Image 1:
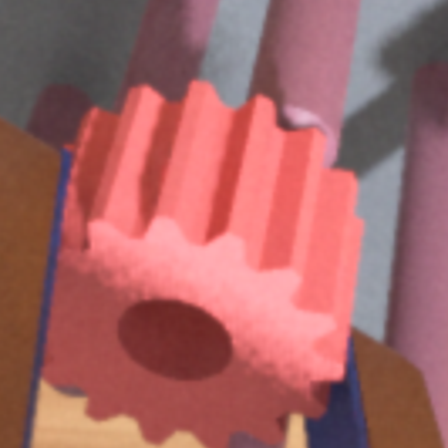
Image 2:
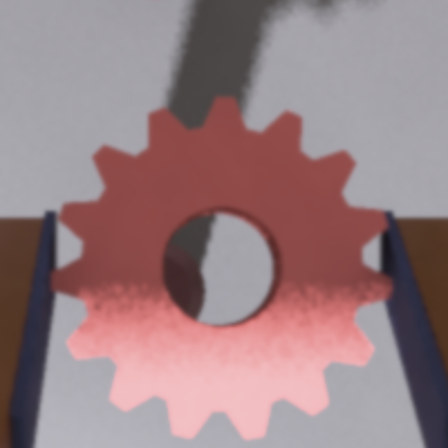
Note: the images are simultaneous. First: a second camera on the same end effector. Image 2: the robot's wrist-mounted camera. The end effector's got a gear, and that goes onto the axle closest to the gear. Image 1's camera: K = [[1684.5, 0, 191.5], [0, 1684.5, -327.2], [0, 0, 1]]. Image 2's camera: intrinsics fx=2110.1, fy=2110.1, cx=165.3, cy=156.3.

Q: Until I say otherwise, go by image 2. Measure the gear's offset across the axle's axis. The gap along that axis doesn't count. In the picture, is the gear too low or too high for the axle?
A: It's too high in the picture.
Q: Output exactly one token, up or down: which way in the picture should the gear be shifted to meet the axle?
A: down
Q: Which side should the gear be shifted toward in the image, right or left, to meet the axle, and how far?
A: Left, 4.8 mm
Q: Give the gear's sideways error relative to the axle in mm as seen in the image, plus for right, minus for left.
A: +4.8 mm
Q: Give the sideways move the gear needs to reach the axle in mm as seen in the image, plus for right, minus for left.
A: -4.8 mm
